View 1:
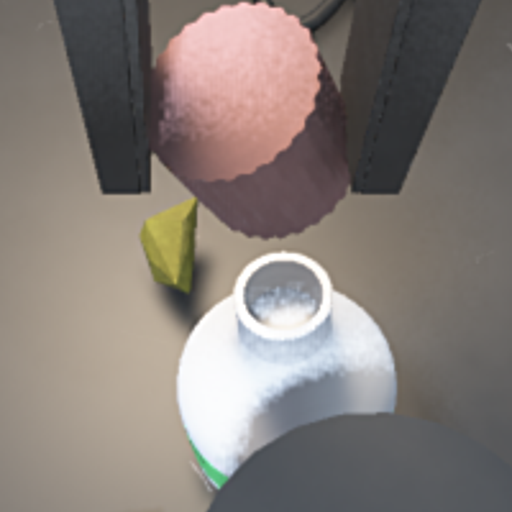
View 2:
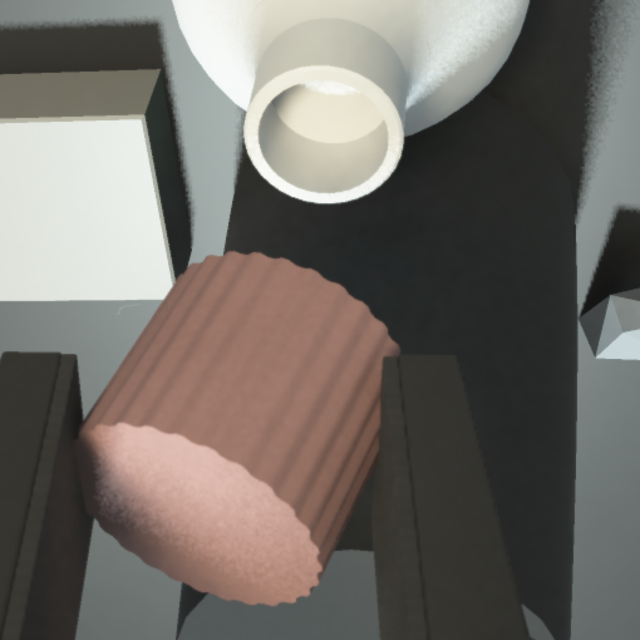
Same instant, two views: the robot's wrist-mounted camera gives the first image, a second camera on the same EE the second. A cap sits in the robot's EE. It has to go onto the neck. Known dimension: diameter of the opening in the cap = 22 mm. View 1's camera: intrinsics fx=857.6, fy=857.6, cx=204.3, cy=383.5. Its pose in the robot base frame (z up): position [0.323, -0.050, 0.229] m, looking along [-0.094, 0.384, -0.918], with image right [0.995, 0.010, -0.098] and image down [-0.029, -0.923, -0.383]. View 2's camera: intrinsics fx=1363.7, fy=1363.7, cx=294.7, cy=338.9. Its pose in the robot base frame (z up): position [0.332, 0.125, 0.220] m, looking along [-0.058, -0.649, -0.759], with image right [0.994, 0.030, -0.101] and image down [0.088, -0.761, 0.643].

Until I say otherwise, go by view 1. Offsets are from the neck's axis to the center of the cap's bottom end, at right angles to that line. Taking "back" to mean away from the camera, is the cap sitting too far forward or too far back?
too far back
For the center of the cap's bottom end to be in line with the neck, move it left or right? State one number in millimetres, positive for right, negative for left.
0.1
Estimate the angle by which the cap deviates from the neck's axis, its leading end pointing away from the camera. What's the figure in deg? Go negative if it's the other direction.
10
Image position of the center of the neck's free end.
(282, 294)
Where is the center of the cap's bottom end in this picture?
(278, 161)
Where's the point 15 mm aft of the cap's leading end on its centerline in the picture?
(245, 116)
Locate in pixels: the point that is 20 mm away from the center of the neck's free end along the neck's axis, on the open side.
(281, 241)
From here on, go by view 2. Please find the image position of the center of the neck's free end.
(323, 138)
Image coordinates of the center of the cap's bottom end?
(287, 348)
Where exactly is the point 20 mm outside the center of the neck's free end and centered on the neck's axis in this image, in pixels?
(307, 232)
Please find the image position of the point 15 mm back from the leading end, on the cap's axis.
(223, 460)
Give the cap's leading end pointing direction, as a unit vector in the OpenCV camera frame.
[0.40, -0.70, 0.59]
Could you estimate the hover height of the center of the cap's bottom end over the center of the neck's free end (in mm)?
41.8 mm
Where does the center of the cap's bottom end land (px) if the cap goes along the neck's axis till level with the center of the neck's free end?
(322, 130)
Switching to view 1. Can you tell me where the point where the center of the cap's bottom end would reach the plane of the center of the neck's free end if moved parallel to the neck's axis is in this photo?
(282, 289)
